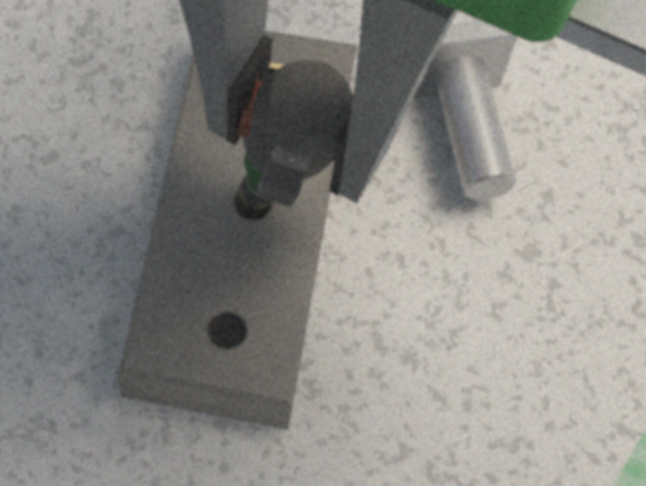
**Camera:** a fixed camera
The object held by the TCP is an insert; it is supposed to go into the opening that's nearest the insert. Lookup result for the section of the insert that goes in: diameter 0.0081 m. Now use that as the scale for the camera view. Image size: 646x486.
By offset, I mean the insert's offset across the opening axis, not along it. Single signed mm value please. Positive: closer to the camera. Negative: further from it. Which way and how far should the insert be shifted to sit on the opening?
1
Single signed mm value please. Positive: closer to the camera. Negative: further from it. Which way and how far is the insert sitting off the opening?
-1
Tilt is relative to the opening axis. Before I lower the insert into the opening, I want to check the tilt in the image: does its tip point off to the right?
No
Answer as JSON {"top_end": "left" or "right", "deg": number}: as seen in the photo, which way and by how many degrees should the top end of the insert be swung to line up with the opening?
{"top_end": "left", "deg": 10.3}
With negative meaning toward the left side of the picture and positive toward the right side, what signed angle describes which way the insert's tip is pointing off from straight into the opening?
-10.3°
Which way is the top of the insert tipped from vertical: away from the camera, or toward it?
toward
